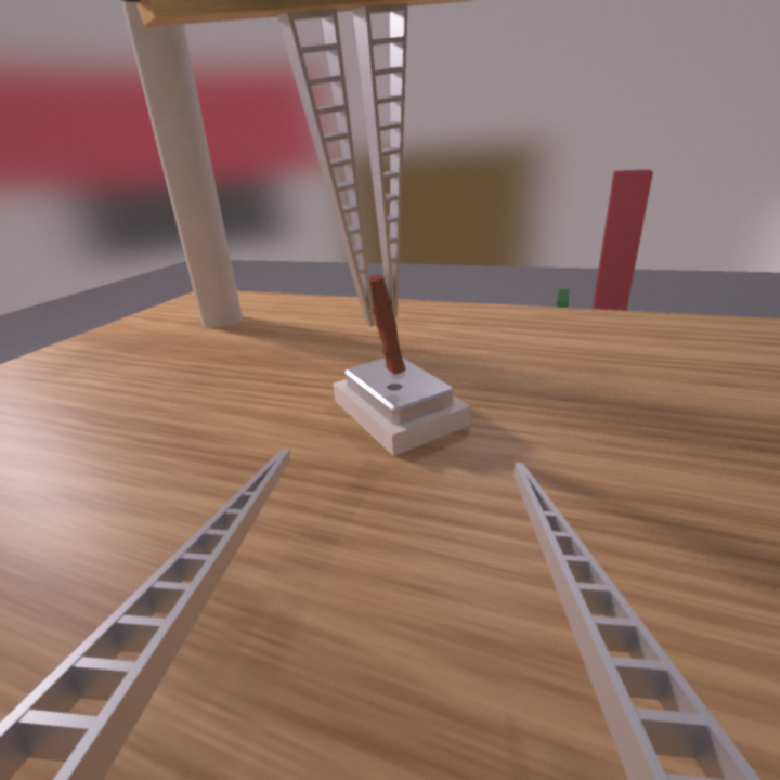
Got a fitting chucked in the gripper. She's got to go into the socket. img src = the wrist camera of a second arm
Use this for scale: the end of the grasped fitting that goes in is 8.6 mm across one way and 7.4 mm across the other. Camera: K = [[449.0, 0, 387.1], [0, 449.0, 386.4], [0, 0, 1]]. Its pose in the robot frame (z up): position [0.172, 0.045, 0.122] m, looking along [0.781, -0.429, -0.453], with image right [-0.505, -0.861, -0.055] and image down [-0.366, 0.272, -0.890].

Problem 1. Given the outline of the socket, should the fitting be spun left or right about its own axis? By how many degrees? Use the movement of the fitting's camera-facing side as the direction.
Can't tell exactly from this view: probably between 12.0° left and 22.0° right. I'd look again from closer, or from another side.
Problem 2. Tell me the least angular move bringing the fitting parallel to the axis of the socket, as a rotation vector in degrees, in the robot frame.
[10, 0, 0]
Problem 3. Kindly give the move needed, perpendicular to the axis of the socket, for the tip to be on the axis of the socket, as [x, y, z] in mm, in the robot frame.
[4.7, -0.3, 0.0]
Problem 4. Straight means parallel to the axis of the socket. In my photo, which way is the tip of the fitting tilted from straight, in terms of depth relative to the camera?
Away from the camera
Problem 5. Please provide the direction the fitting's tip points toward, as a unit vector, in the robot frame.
[0.00, -0.17, -0.99]
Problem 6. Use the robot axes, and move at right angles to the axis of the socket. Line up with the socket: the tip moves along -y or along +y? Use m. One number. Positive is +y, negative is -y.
0.000
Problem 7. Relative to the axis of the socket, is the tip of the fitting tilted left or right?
Right
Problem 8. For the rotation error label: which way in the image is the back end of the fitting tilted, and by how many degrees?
Left, 8.5°
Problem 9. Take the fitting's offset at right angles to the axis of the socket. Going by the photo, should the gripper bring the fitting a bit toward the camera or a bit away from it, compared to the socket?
A bit away from the camera, 4 mm.
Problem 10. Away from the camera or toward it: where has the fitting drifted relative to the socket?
Toward it
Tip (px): [397, 376]
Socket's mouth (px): [394, 386]
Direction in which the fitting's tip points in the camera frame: [0.20, 0.83, 0.52]
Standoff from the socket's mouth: 0.009 m
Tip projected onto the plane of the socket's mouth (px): [398, 390]
